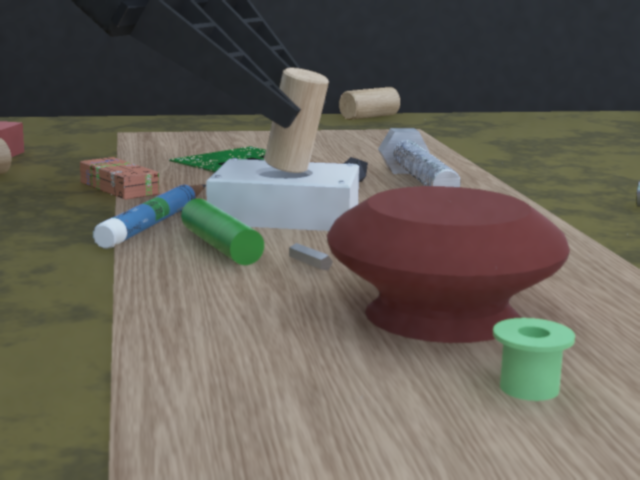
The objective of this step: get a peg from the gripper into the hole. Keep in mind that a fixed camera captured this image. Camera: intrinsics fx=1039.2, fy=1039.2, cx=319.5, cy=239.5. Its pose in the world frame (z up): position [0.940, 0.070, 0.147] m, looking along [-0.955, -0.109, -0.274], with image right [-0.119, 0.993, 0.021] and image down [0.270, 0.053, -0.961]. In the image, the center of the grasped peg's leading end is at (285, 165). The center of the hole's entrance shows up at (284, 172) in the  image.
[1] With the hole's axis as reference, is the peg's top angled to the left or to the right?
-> right

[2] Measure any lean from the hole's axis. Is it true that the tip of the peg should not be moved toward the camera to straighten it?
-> No

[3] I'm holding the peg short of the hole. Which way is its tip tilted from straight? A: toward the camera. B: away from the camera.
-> B

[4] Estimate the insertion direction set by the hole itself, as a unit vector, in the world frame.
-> [0.00, 0.00, -1.00]

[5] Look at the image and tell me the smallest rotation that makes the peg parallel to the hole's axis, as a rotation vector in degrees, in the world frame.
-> [12, -3, 0]

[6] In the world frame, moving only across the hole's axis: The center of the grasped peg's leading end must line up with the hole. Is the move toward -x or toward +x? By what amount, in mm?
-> Unclear from this view: somewhere between 7 mm -x and 3 mm +x. I'd look again from closer, or from another side.

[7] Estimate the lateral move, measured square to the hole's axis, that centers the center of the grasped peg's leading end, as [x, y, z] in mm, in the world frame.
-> [-1.9, -1.1, 0.0]

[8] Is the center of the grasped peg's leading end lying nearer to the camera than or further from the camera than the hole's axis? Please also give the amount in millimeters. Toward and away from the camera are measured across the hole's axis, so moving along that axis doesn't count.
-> Can't tell exactly from this view: probably between 9 mm nearer and 3 mm further. I'd look again from closer, or from another side.

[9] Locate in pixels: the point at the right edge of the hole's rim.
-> (309, 172)

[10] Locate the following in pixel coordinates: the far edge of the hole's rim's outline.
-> (284, 167)

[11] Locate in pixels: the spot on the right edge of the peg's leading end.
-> (305, 169)

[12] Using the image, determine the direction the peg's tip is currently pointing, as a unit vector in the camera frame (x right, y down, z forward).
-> [-0.23, 0.91, 0.34]

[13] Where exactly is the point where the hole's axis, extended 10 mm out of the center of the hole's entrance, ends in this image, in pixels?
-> (284, 156)

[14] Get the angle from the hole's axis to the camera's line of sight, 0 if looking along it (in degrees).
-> 78

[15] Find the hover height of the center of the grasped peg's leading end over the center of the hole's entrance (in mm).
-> 5

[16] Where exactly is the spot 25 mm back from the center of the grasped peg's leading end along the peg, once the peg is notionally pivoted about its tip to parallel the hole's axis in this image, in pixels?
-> (286, 124)

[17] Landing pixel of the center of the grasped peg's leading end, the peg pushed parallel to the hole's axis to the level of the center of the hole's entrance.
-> (285, 173)
